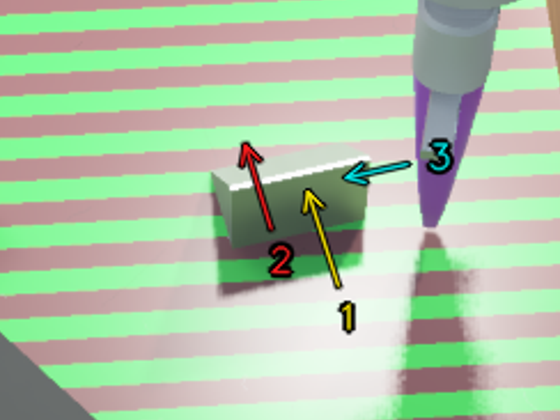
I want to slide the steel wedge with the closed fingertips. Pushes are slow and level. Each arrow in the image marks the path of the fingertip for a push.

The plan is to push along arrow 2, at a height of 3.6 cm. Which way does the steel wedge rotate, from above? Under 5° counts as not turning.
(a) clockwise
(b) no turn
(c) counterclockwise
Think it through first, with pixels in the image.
The push goes from (271, 229) to (245, 145).
In the image, it goes mostly up.
The center of mass is at (291, 187). Projected to the push's height, it's at (292, 156).
The push's line passes left of the center of mass.
Pushing up, left of the center of mass, turns it clockwise.
Answer: a
